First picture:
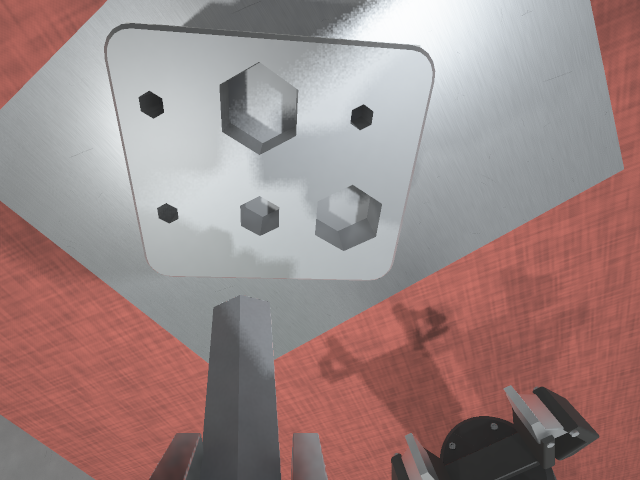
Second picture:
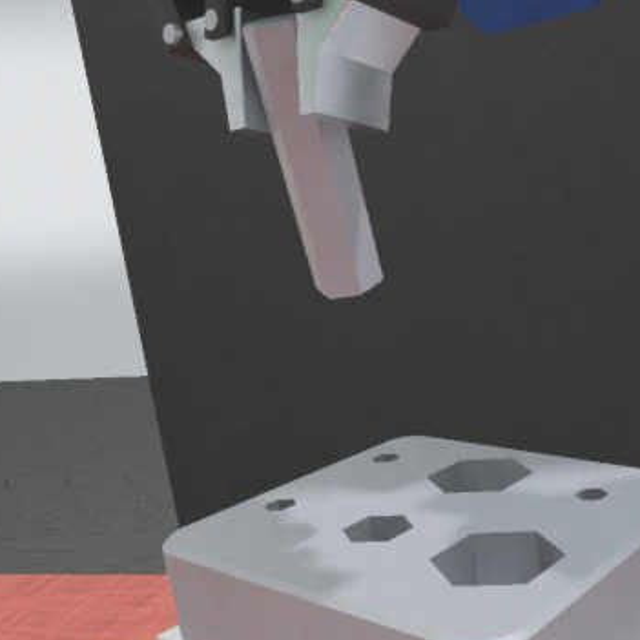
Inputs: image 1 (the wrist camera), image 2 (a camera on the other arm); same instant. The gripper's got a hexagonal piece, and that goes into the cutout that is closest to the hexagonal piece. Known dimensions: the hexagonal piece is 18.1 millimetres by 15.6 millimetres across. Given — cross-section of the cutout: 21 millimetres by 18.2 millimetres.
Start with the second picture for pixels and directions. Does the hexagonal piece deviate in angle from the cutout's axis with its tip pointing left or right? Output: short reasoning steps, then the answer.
Tip at (350, 286)
50 mm back along its center line: (297, 88)
If it were straight, that would be at (323, 83)
The difference has a component of 25.2 px left
At about 4.26 px/mm, that's 25.2 / 4.26 = 5.9 mm
Its back end leans asin(5.9 / 50) = 7° that way, so its tip points right
So: Right

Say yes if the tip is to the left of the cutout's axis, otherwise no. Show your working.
Tip at (350, 286), cutout at (378, 528)
Gap along the axis ≈ 68.5 mm
Pushed straight in, it lands at (382, 526)
Its miss has a component of 4.4 px right
Scale that way ≈ 3.57 px/mm
Offset = 4.4 / 3.57 = 1.2 mm
So: No

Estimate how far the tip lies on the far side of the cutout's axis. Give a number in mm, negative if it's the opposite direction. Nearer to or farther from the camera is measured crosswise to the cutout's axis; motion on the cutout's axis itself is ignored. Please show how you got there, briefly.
The second picture: tip at (350, 286), cutout at (378, 528)
The first picture: tip at (243, 310), cutout at (259, 216)
Let g be the gap along the axis, d the offset away from the second picture's camera, and s the offset to the right in the second picture
s ≈ 1.2 mm
In the second picture it looks 63.8 mm out along the axis: 0.92 g + 0.38 d = 63.8
In the first picture it looks -0.3 mm across the axis (right is positive): -0.83 d + 0.56 s = -0.3
Solving: g = 68.9 mm, d = 1.2 mm
So: 1.2

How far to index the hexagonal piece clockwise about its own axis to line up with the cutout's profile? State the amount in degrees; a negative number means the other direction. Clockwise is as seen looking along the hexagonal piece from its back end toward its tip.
3

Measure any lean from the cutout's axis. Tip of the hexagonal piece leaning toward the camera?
No

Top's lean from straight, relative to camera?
14° toward the camera.
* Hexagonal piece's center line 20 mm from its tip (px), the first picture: (243, 378)
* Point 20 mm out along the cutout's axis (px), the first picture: (256, 236)
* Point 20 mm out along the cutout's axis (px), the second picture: (369, 462)
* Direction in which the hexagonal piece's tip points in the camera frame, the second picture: [0.14, 0.84, 0.52]
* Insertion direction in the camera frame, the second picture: [0.08, 0.96, 0.28]
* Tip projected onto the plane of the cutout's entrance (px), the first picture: (259, 213)

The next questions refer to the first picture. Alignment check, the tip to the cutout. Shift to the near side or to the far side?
Far side
